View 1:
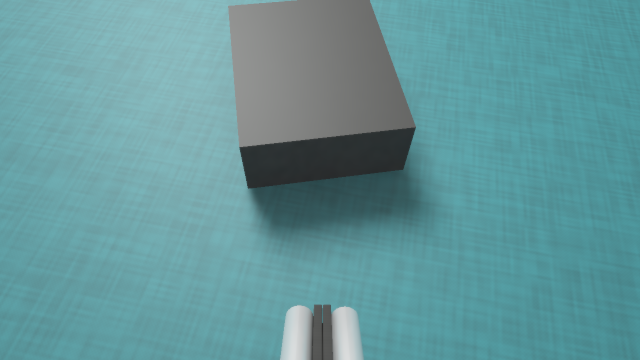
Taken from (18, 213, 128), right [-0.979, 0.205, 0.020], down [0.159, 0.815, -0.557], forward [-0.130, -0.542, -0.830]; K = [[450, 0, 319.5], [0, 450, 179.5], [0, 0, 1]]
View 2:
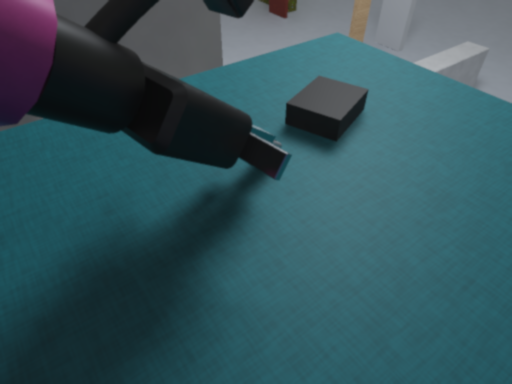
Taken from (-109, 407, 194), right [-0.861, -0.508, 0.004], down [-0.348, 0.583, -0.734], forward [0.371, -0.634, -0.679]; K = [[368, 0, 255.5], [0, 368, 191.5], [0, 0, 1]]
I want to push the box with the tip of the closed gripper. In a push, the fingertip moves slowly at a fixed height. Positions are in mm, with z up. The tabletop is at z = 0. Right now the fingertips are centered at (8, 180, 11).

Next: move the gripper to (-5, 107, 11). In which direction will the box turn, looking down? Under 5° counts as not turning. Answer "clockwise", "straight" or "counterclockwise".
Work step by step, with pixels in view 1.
The push goes from (321, 323) to (314, 110).
In view 1, it goes mostly up.
The center of mass is at (312, 84).
The push's line passes through the center of mass.
Pushing up, through the center of mass, slides it with almost no turn.
Answer: straight
